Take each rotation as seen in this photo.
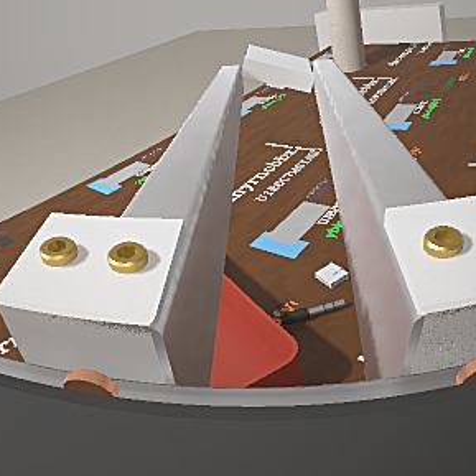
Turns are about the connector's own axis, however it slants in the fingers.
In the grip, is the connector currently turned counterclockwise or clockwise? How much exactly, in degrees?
Clockwise, 18°
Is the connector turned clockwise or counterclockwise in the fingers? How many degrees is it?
Clockwise, 18°
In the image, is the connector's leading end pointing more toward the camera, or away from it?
Away
